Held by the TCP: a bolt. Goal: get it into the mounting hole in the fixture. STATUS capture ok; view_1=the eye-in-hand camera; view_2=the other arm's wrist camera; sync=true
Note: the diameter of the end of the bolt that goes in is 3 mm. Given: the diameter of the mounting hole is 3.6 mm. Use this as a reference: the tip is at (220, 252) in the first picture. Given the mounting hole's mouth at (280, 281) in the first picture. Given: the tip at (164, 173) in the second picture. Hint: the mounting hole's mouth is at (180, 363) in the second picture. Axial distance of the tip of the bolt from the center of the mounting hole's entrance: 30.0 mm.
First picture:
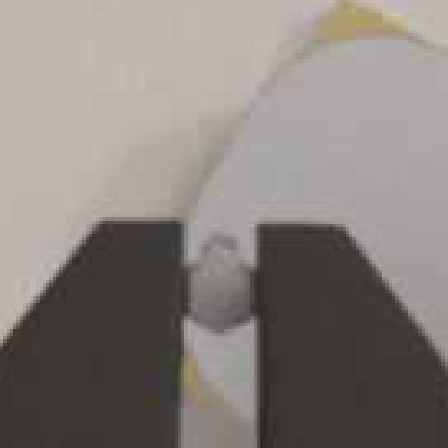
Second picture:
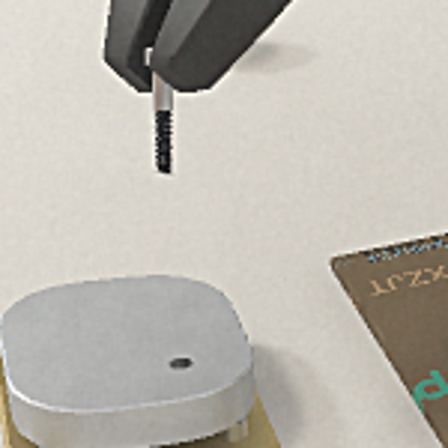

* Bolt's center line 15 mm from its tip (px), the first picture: (220, 287)
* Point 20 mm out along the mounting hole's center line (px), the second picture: (170, 245)

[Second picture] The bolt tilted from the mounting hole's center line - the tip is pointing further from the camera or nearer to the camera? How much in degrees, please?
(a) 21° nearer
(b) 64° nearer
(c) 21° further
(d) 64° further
a

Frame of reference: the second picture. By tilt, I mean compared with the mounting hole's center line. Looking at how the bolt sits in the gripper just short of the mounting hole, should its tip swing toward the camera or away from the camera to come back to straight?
Its tip should swing 21° away from the camera.
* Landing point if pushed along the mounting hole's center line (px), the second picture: (180, 354)
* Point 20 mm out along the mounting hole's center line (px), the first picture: (226, 247)
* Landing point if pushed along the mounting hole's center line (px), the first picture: (304, 302)

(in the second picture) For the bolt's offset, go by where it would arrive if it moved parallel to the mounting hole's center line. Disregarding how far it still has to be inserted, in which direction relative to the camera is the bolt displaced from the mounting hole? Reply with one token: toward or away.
away

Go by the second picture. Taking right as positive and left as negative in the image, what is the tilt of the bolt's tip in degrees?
-4°

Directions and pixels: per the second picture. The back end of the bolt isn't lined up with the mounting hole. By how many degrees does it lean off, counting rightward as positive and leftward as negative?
+4°
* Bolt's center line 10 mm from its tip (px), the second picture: (163, 103)

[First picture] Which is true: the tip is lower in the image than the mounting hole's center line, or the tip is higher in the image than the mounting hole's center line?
Lower

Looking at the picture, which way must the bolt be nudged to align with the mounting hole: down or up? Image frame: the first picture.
Up
